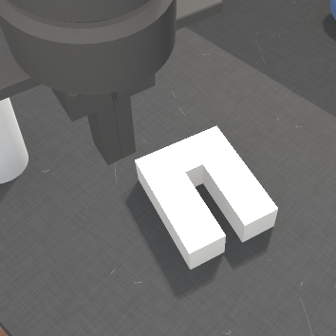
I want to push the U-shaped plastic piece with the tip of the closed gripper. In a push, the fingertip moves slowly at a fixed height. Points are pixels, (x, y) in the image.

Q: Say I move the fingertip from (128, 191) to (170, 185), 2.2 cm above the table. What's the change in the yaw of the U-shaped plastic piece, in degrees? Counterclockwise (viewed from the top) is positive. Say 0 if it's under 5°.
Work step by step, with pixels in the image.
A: In the image, it goes mostly right.
The center of mass is at (202, 190). Projected to the push's height, it's at (202, 184).
The push's line passes through the center of mass.
Pushing right, through the center of mass, slides it with almost no turn.
Answer: 0
